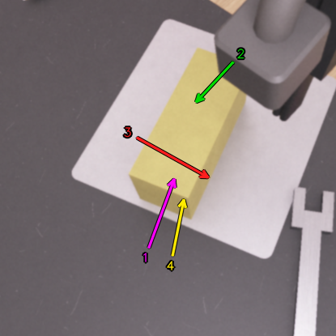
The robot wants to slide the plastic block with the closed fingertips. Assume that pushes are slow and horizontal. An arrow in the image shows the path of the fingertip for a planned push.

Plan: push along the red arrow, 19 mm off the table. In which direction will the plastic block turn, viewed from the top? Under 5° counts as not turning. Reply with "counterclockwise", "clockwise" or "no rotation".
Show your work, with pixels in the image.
The push goes from [137, 138] to [207, 177].
In the image, it goes mostly right.
The center of mass is at [194, 133]. Projected to the push's height, it's at [195, 140].
The push's line passes below the center of mass.
Pushing right, below the center of mass, turns it counterclockwise.
Answer: counterclockwise
